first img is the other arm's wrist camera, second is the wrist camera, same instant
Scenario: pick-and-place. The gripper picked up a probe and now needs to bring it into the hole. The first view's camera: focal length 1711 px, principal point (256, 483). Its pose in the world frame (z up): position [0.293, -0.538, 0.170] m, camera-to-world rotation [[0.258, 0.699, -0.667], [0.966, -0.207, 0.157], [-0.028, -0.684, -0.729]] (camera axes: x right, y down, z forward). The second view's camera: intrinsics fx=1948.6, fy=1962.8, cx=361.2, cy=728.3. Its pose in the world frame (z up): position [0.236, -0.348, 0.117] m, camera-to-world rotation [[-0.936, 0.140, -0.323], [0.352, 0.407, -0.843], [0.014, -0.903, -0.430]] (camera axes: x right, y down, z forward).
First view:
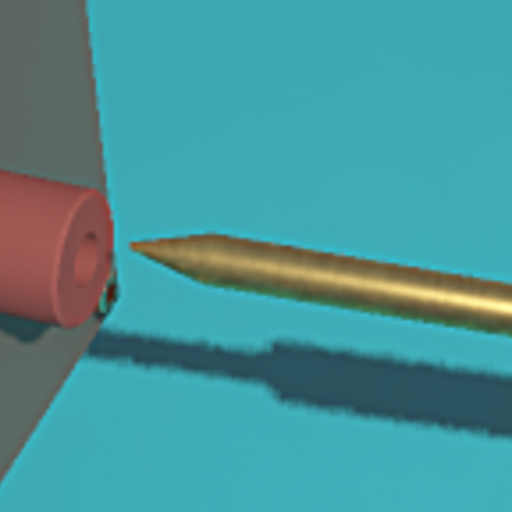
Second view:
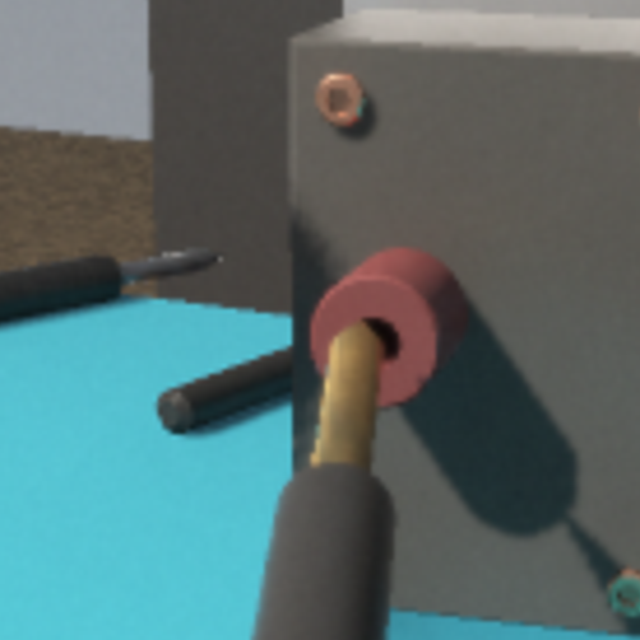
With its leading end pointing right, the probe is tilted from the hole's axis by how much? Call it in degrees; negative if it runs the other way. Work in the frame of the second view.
-12

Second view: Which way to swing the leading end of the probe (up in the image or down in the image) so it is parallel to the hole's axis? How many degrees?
down, 7°

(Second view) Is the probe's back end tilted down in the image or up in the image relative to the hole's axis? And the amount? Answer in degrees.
down, 7°

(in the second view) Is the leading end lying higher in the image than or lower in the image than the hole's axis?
higher

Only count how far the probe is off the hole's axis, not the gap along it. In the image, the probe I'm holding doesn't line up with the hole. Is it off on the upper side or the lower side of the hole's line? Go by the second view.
upper

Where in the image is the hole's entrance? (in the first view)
(86, 260)

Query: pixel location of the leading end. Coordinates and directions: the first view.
(130, 245)

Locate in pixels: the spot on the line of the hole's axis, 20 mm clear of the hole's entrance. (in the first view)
(289, 305)

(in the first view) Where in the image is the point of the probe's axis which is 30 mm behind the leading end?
(456, 301)

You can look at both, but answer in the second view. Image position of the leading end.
(360, 323)

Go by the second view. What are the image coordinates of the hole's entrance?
(374, 343)

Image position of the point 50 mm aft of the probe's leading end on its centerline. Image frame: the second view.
(328, 573)

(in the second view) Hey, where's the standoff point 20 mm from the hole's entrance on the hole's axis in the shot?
(319, 398)

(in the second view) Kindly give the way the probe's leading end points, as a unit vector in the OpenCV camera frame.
[0.05, -0.54, 0.84]

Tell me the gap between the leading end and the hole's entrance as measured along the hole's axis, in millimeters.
5 mm

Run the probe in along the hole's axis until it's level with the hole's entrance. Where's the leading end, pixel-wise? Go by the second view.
(373, 311)

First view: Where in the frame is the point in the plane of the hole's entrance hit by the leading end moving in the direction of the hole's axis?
(82, 235)
